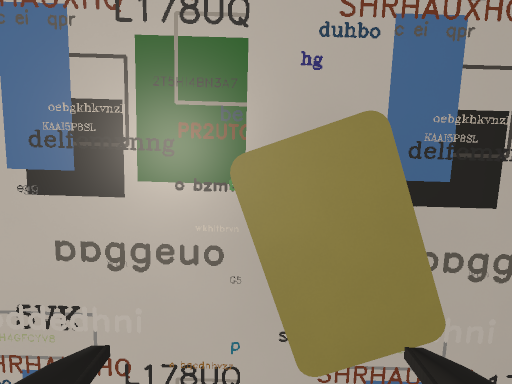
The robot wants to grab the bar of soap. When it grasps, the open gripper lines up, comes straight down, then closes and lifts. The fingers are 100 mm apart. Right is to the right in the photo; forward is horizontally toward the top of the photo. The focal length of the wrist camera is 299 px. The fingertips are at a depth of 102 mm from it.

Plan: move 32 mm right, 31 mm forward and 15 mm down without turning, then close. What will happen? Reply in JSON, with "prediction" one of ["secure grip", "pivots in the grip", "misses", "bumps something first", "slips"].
{"prediction": "secure grip"}

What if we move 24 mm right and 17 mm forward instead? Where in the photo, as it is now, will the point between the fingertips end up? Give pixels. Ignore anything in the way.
[327, 303]

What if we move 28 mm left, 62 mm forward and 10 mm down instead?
[177, 166]

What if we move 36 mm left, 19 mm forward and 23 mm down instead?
[169, 271]
